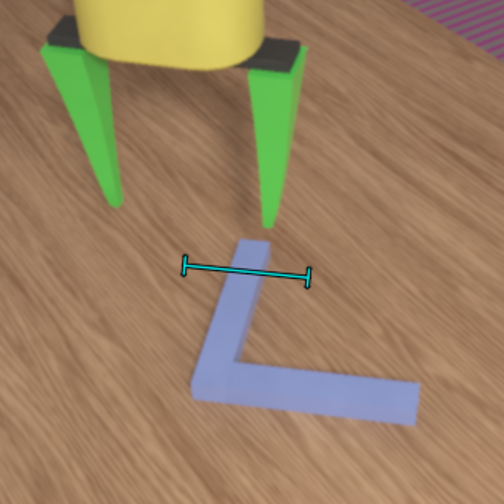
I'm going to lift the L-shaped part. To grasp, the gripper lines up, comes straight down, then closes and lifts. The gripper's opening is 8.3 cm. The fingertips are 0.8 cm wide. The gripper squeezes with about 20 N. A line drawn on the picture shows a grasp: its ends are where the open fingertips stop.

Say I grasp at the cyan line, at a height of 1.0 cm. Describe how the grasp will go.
It's held firmly, and lifts cleanly.
